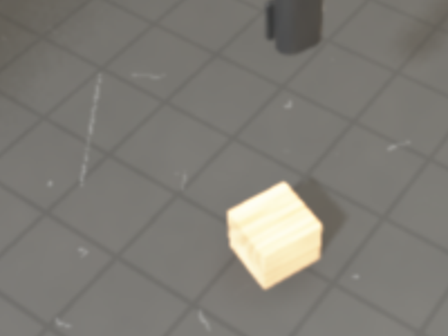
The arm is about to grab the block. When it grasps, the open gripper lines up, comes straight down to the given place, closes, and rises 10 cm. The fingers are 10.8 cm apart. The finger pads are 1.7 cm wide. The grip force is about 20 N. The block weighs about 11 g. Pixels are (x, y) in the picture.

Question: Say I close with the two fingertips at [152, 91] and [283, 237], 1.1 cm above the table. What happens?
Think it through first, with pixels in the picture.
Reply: Way in: a finger hits the block at [275, 225].
Answer: A finger hits the block on the way in.
